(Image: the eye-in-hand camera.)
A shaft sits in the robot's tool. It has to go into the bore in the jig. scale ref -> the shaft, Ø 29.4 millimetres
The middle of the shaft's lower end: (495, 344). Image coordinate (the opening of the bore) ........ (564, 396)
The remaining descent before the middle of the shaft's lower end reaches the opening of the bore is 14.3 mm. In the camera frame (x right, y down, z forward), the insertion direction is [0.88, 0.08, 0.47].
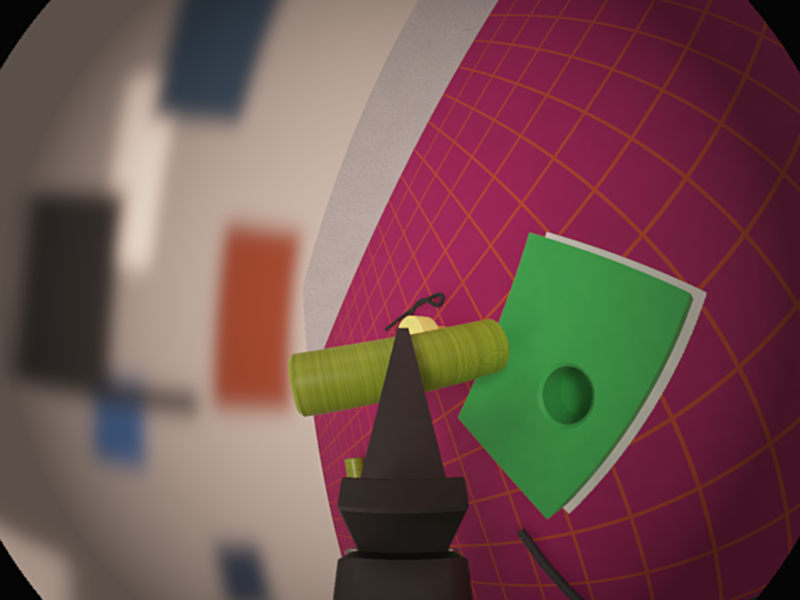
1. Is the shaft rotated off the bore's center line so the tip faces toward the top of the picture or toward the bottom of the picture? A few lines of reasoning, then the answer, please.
Tip at (495, 344)
50 mm back along its center line: (409, 365)
If it were straight, that would be at (418, 344)
The difference has a component of 17.5 px toward the bottom of the picture
At about 2.15 px/mm, that's 17.5 / 2.15 = 8.1 mm
Its rear end leans asin(8.1 / 50) = 9° that way, so its tip points toward the top of the picture
Answer: Up
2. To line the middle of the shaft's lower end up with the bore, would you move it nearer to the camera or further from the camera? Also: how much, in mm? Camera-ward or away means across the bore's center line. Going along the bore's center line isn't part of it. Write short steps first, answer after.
Tip at (495, 344), bore at (564, 396)
Gap along the axis ≈ 14.3 mm
Pushed straight in, it lands at (511, 344)
Its miss has a component of 48.2 px further from the camera
Scale that way ≈ 1.5 px/mm
Offset = 48.2 / 1.5 = 32.1 mm
Answer: Nearer, 32.1 mm
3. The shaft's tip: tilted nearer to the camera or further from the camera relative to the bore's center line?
Nearer
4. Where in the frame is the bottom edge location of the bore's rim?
(566, 425)
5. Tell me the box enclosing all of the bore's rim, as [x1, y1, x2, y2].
[540, 366, 590, 425]
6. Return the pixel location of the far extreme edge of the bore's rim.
(540, 397)
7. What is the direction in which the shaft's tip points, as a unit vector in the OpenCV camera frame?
[0.95, -0.14, 0.27]
